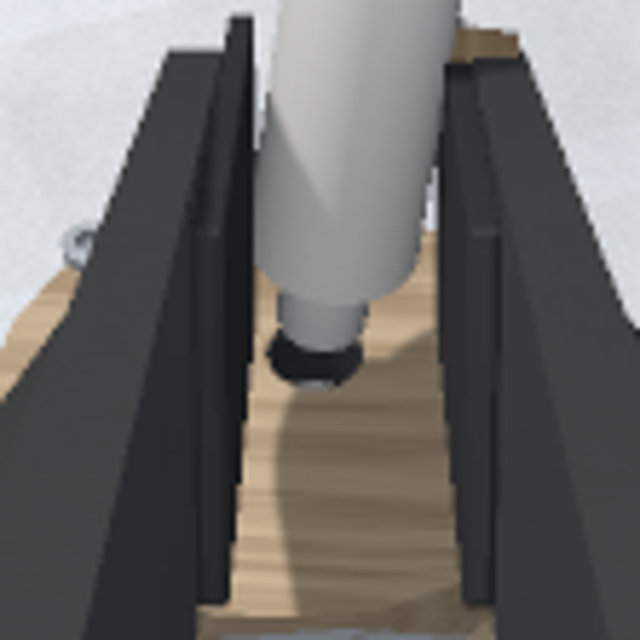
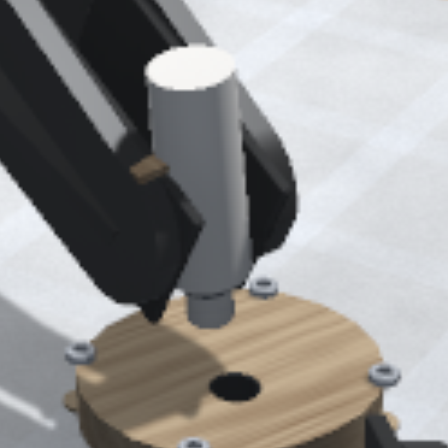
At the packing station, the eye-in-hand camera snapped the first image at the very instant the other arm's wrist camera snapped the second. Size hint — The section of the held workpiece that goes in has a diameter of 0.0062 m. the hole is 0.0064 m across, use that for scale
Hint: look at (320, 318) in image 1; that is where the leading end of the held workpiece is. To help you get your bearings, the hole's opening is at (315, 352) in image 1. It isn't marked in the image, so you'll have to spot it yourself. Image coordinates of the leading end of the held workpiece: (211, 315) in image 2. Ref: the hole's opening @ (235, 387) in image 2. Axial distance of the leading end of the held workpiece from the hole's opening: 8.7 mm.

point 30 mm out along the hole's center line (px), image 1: (311, 32)
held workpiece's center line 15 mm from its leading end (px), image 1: (346, 157)
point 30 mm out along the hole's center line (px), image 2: (242, 181)
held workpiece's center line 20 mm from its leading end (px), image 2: (200, 183)
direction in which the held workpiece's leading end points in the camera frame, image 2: [0.10, 0.76, 0.64]
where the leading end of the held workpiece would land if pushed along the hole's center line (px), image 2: (209, 372)
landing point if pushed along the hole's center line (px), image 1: (321, 403)
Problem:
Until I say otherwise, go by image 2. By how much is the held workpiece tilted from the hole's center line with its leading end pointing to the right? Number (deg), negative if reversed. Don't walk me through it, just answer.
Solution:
4.9
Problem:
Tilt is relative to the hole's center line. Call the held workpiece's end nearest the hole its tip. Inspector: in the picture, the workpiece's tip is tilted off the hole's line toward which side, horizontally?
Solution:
Right
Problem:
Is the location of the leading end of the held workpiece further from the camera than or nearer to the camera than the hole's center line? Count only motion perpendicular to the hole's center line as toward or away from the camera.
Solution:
further
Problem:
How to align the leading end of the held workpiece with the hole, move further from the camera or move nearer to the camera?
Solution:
nearer
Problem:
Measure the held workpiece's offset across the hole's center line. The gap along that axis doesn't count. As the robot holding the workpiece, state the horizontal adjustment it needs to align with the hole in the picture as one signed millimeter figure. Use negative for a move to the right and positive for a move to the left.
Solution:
-3.4 mm
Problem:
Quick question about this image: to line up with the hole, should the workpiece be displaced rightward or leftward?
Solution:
It should be displaced rightward.
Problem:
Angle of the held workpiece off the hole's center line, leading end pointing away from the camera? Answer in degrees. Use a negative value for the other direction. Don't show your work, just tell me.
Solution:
4.3
